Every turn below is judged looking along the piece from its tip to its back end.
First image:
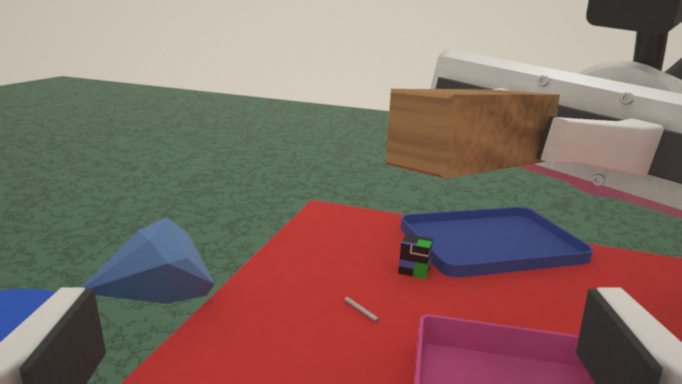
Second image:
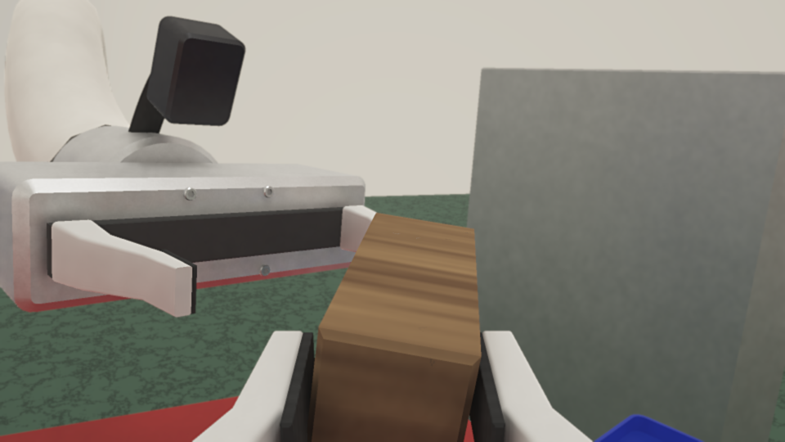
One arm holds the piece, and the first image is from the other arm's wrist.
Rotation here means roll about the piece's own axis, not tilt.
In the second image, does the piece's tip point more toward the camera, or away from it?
away

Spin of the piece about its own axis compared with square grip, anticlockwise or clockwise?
anticlockwise

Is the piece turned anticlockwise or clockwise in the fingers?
anticlockwise

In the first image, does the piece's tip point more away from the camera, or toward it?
toward
